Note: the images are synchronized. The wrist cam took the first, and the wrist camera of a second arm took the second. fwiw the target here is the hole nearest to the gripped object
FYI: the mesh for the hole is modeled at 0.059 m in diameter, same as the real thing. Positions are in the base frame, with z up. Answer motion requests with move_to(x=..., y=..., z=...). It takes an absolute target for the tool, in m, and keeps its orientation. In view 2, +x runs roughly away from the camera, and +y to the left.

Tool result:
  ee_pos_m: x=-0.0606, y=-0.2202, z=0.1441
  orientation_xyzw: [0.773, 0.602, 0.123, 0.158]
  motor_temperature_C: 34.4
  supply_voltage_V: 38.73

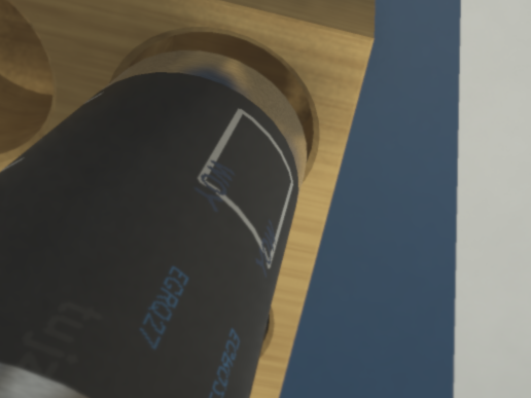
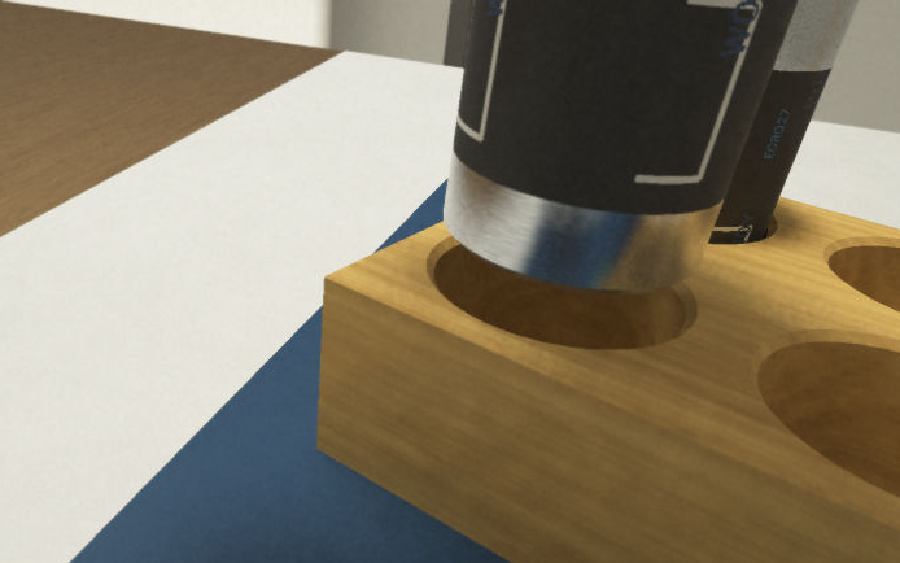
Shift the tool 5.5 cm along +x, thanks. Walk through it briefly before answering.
Now at x=-0.0606, y=-0.2202, z=0.1441
Move by x=0.0550, y=0.0000, z=0.0000
x: -0.0606 + 0.0550 = -0.0056
y: -0.2202 + 0.0000 = -0.2202
z: 0.1441 + 0.0000 = 0.1441
So: move_to(x=-0.0056, y=-0.2202, z=0.1441)

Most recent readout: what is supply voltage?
38.73 V
